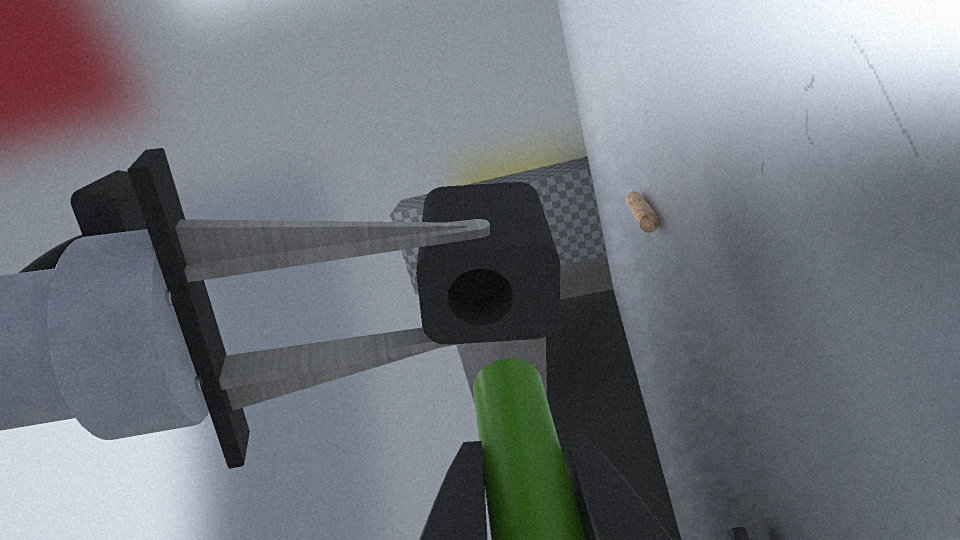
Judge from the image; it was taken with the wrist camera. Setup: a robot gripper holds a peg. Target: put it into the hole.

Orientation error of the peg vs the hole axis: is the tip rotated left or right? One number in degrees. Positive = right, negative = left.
-3
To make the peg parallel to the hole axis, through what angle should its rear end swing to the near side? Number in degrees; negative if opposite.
1
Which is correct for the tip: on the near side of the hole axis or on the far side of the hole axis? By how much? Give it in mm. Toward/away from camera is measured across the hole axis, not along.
Near side, 0.4 mm
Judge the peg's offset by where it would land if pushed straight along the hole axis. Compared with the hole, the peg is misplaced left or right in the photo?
Right
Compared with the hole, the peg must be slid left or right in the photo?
Left
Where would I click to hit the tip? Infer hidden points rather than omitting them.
(506, 381)
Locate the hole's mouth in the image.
(480, 297)
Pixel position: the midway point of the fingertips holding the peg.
(524, 461)
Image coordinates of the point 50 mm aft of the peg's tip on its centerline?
(536, 531)
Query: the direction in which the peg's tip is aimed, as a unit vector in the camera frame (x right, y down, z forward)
[-0.09, -0.48, 0.87]
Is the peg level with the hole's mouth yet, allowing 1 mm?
No
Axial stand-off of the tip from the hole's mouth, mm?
47.9 mm
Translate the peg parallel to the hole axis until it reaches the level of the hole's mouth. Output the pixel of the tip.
(496, 295)
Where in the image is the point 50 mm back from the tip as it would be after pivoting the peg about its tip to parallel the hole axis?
(524, 531)
